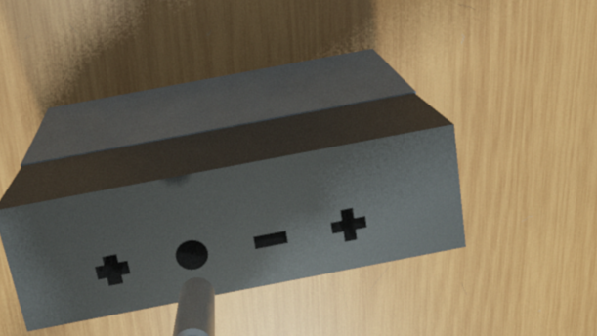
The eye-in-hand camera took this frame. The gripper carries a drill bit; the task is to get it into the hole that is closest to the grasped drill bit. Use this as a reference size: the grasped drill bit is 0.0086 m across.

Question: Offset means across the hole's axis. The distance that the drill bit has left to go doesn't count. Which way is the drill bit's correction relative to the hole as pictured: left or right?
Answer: Left
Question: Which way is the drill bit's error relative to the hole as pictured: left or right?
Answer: Right
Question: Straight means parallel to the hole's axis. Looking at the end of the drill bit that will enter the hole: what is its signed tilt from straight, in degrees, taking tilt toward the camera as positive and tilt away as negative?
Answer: -15°
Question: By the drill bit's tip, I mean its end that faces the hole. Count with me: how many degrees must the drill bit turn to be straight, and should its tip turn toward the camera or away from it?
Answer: 15 degrees, toward the camera.
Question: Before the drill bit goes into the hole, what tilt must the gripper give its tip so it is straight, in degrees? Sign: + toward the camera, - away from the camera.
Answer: +15°
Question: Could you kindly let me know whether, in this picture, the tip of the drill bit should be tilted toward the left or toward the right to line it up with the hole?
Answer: The tip should be tilted toward the left.
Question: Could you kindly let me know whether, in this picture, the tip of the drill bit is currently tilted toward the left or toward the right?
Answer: The tip is tilted toward the right.
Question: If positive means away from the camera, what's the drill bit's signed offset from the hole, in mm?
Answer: +1 mm
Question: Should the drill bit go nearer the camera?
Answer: Yes
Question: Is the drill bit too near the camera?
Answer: No
